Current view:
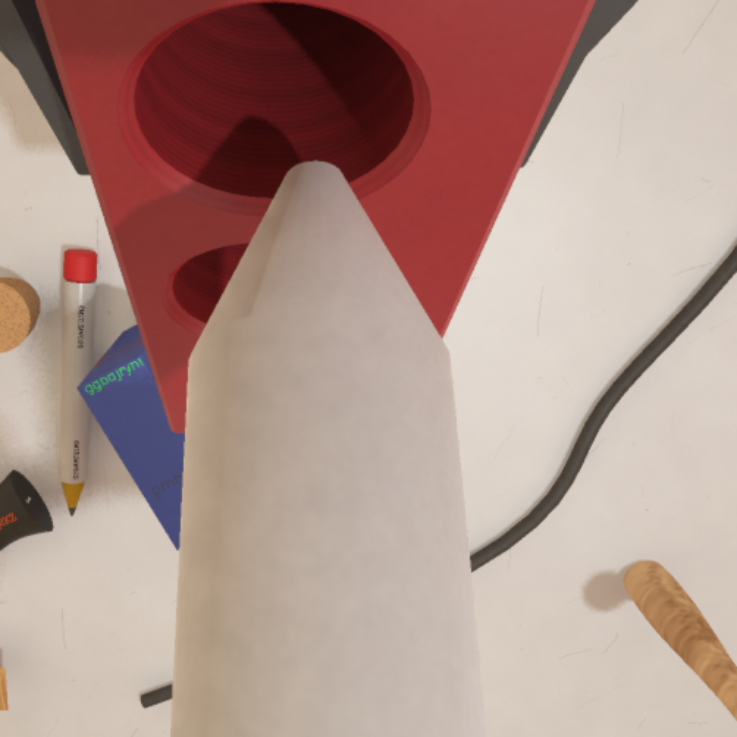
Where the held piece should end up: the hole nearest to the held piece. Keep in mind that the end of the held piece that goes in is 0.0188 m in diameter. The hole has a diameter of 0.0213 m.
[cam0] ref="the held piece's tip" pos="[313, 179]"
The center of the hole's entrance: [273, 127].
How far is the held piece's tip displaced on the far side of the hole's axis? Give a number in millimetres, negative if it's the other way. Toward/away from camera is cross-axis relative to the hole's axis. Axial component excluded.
4.7

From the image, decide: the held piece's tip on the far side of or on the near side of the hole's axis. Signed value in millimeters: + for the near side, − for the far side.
-4.7

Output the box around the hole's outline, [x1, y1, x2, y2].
[133, 16, 414, 208]

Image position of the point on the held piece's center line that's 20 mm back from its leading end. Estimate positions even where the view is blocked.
[319, 410]

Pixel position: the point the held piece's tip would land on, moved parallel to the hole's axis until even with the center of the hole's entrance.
[313, 165]

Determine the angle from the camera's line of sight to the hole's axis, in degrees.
49.5

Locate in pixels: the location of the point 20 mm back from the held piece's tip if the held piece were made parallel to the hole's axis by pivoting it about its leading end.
[318, 410]

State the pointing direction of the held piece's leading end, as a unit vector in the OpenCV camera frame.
[0.00, -0.91, 0.41]
